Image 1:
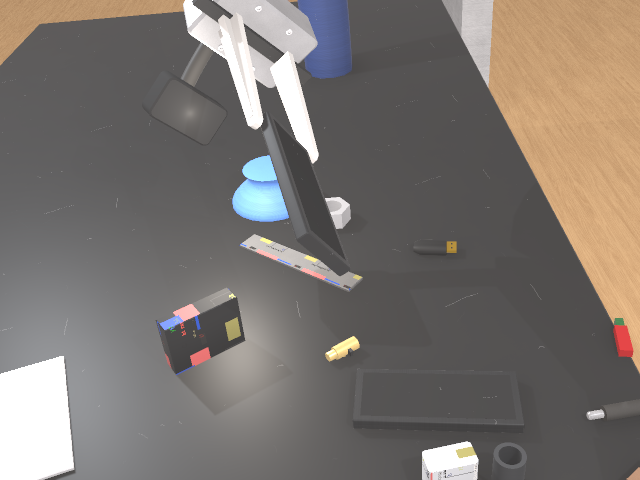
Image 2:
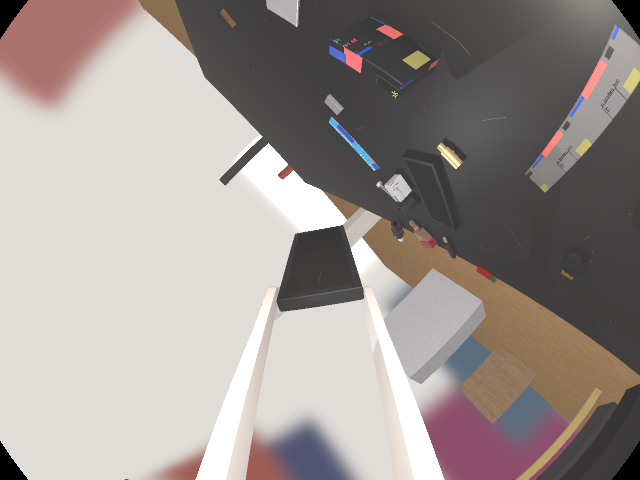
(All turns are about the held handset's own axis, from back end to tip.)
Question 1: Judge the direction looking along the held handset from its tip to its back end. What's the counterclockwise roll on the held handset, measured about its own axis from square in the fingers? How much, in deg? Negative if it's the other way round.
-11
